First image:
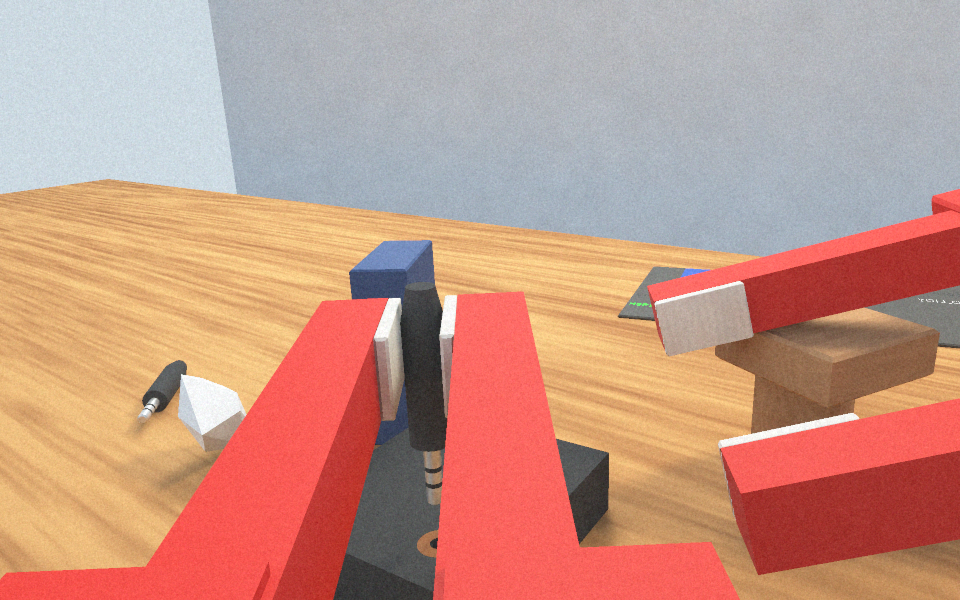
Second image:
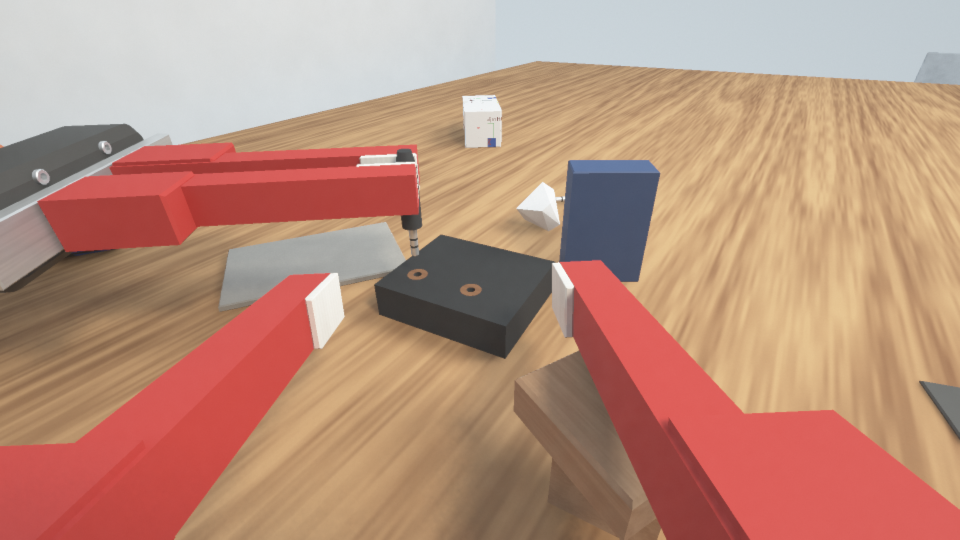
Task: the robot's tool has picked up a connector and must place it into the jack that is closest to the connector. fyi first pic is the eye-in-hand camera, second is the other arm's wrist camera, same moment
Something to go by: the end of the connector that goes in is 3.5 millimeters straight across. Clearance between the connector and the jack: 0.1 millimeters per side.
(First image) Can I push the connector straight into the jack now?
Yes. It's lined up and straight, so push it straight in.
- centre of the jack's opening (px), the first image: (438, 543)
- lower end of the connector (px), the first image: (435, 501)
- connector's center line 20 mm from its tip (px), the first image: (429, 413)
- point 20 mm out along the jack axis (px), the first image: (432, 458)
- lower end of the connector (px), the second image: (415, 254)
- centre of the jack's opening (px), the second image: (417, 274)
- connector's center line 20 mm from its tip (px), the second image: (410, 212)
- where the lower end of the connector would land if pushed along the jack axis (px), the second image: (417, 274)
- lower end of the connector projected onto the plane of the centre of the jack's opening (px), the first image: (438, 543)
